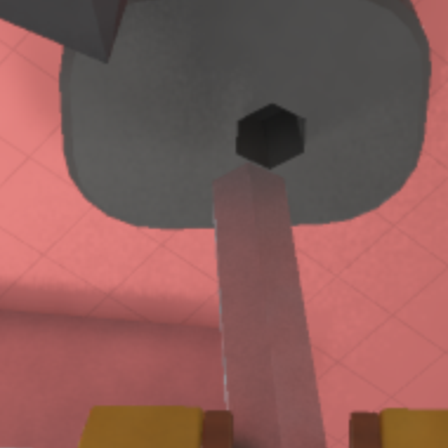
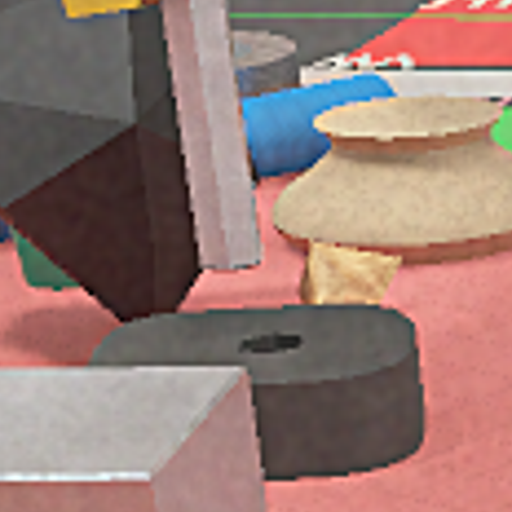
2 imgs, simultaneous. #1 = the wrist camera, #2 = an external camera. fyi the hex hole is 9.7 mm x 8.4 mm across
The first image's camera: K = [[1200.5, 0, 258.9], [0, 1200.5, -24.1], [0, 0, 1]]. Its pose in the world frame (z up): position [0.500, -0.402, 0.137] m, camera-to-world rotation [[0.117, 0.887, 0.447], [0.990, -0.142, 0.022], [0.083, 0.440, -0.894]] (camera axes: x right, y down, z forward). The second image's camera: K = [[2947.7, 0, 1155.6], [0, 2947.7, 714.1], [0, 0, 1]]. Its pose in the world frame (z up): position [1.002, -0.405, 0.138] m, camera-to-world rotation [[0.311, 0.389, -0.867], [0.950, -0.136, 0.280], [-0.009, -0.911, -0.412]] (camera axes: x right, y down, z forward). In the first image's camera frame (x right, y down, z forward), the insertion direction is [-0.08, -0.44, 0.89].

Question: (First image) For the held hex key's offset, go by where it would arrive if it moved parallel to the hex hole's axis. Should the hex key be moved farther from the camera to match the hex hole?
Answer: Yes
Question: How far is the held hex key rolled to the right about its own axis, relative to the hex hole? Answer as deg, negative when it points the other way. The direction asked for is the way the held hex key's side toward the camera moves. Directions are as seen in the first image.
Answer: -2
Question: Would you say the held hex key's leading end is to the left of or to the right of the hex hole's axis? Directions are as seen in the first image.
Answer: left
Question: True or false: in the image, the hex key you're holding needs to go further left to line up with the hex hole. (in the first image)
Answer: False
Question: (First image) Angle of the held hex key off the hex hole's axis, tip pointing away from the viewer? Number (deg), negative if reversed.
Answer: 1
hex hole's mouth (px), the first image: (270, 136)
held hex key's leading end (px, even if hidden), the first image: (248, 193)
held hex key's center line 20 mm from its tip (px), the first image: (261, 315)
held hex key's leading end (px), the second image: (233, 264)
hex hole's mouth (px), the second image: (271, 343)
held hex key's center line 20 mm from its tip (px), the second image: (211, 121)
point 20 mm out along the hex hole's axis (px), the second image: (251, 204)
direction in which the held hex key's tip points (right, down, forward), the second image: [0.02, 0.92, 0.40]
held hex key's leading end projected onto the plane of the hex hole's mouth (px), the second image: (244, 344)
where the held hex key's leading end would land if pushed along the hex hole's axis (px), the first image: (240, 135)
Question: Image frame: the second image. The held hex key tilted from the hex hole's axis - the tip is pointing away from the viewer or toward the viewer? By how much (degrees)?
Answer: 1° toward
